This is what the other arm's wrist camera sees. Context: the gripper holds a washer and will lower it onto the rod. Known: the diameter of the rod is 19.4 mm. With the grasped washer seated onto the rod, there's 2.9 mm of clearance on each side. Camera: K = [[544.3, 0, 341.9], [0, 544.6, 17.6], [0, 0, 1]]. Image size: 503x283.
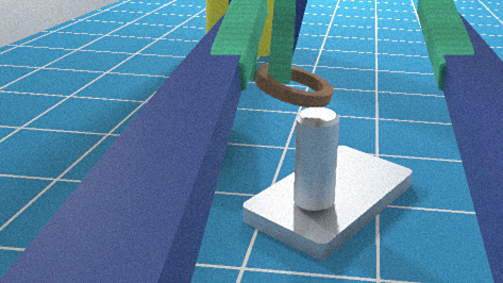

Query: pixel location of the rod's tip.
[318, 114]
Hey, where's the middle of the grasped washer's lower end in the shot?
[292, 90]
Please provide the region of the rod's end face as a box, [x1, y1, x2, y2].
[300, 107, 335, 121]
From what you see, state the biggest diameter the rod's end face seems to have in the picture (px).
35 px
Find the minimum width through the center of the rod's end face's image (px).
14 px
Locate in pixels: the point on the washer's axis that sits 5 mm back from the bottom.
[295, 80]
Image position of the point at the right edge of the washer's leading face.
[330, 101]
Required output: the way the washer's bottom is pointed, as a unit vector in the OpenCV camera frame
[-0.31, 0.94, 0.18]
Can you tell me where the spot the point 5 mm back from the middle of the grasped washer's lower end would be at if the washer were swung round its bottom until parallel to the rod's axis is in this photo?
[292, 79]
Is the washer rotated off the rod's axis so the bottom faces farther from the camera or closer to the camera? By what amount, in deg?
Closer, 1 degree
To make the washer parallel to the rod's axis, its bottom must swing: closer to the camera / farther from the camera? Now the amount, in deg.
Farther, 1 degree
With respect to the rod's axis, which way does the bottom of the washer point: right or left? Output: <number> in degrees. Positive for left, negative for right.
15
